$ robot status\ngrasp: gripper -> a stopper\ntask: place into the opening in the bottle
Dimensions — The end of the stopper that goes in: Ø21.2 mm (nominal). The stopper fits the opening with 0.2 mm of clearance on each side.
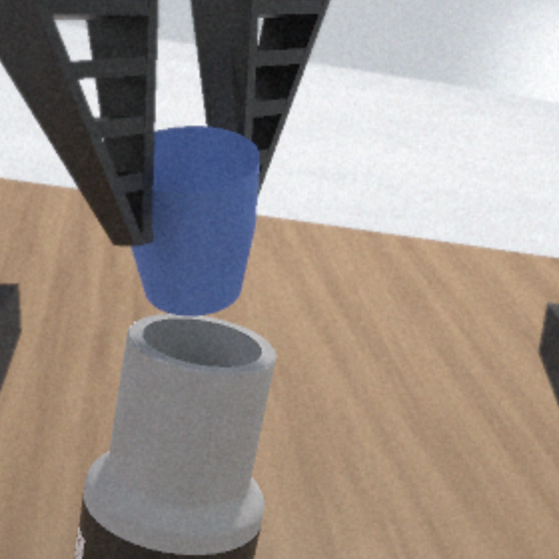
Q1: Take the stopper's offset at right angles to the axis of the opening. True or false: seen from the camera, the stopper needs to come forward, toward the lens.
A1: False

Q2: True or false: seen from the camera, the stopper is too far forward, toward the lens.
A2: True

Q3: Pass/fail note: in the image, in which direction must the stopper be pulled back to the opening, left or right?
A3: Right

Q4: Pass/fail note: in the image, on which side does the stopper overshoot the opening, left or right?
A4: Left

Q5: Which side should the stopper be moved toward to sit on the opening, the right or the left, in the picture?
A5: right

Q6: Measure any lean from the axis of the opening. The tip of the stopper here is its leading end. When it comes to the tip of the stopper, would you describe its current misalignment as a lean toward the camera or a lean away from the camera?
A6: Away

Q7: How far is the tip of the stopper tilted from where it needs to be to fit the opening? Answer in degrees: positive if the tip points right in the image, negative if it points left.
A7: +10°
